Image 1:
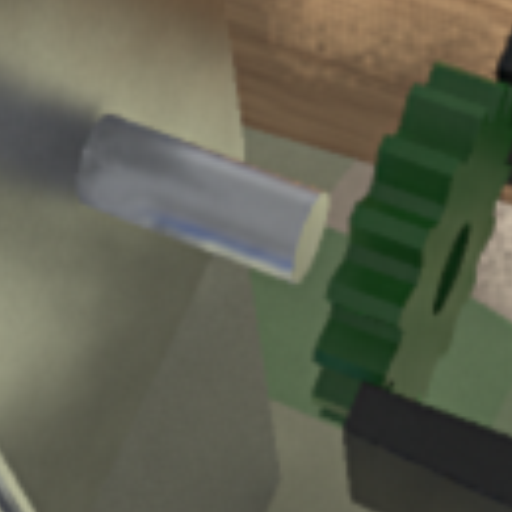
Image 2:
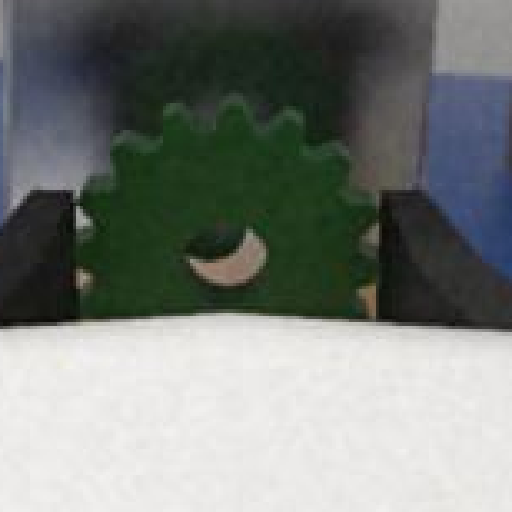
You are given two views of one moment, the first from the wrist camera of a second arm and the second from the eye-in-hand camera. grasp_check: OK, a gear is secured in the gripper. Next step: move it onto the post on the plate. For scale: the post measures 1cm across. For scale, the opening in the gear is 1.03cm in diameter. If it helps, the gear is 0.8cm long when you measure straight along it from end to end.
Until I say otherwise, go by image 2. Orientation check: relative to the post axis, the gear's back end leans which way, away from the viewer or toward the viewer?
Toward

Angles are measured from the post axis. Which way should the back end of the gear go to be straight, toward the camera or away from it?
Away from the camera, by 2°.
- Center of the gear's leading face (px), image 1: (384, 243)
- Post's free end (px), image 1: (310, 238)
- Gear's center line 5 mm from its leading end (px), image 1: (428, 259)
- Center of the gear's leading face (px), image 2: (226, 245)
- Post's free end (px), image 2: (209, 226)
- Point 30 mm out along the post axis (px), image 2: (203, 312)
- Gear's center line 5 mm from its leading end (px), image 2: (225, 257)
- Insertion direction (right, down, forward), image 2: [0.01, -0.25, 0.97]
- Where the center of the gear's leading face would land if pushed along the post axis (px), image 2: (227, 227)
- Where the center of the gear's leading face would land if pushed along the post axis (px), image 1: (319, 219)
